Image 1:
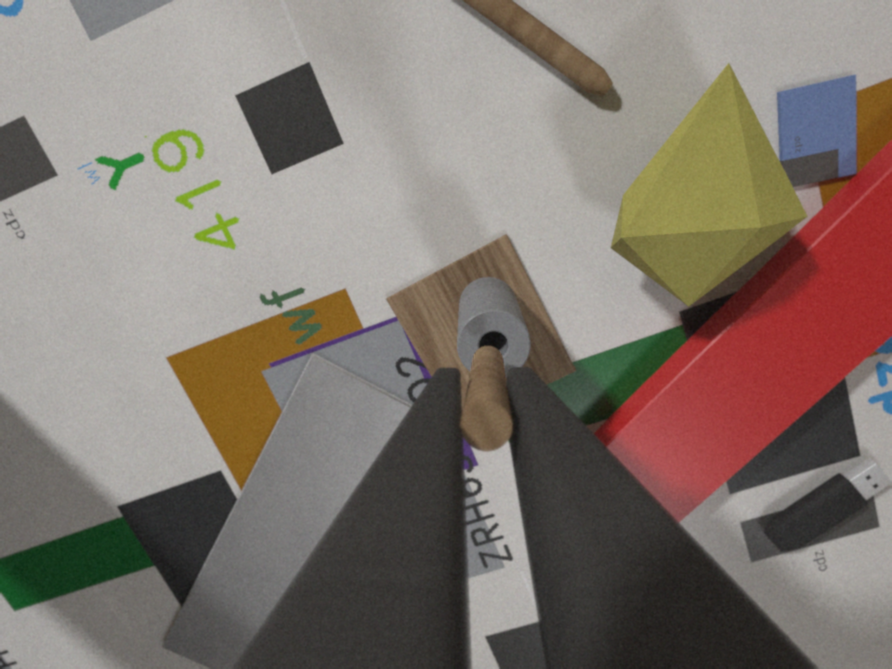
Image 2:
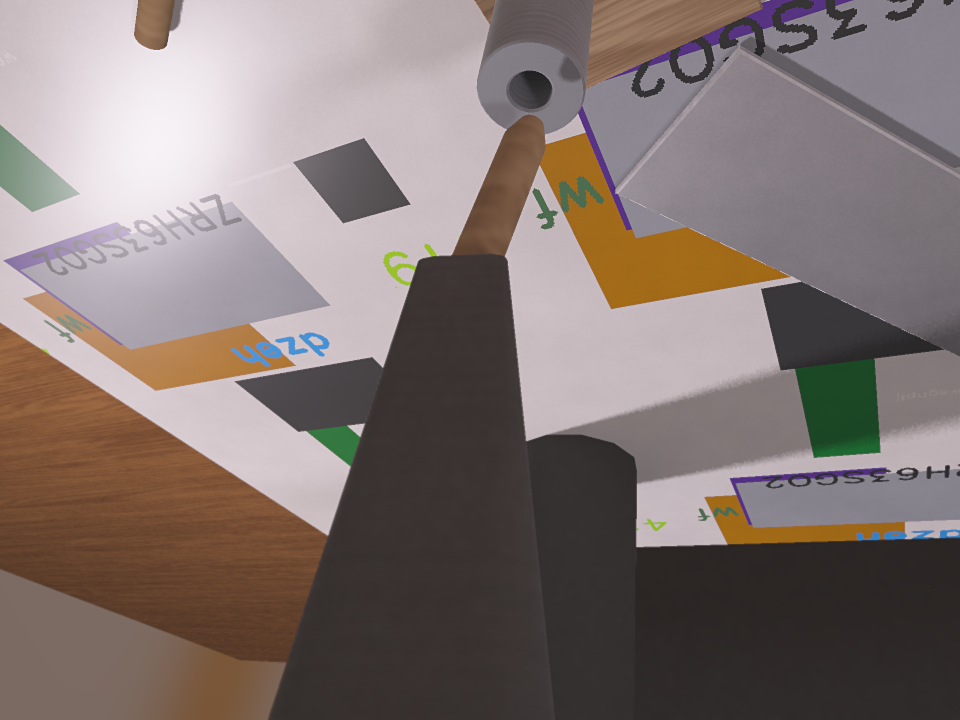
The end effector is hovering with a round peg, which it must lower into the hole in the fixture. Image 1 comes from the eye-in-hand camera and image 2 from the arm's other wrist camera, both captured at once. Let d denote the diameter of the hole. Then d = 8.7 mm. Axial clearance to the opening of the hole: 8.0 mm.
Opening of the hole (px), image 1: (493, 345)
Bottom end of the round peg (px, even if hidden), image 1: (487, 358)
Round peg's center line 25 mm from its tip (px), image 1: (487, 376)
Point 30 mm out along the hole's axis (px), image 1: (499, 385)
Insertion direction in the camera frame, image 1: [0.04, -0.30, 0.95]
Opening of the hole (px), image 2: (530, 91)
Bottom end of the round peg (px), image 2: (531, 125)
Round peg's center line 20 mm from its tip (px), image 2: (501, 198)
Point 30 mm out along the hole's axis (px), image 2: (513, 195)
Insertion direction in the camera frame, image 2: [0.14, -0.82, 0.56]
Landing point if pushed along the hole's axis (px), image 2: (535, 100)
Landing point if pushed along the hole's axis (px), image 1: (486, 348)

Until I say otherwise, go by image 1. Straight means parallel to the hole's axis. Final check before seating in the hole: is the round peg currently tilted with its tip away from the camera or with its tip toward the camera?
It is tilted with its tip 10° away from the camera.

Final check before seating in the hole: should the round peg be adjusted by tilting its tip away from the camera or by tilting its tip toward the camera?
It should be adjusted by tilting its tip 10° toward the camera.

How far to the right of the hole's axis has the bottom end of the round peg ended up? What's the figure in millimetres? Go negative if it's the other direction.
-2.1

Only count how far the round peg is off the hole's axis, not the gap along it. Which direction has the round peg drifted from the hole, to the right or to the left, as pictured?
It has drifted to the left.

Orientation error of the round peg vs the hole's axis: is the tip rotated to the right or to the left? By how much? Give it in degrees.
1 degree right

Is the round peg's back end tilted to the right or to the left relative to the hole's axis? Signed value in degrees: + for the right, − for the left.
-1

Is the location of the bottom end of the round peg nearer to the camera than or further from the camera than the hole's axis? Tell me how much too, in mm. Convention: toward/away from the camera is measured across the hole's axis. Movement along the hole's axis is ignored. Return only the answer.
0.7 mm further

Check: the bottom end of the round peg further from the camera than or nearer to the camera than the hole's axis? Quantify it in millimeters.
0.7 mm further

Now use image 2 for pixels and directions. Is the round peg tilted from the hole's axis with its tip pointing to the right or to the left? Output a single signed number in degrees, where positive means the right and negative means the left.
+9

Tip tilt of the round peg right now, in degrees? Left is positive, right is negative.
-9°
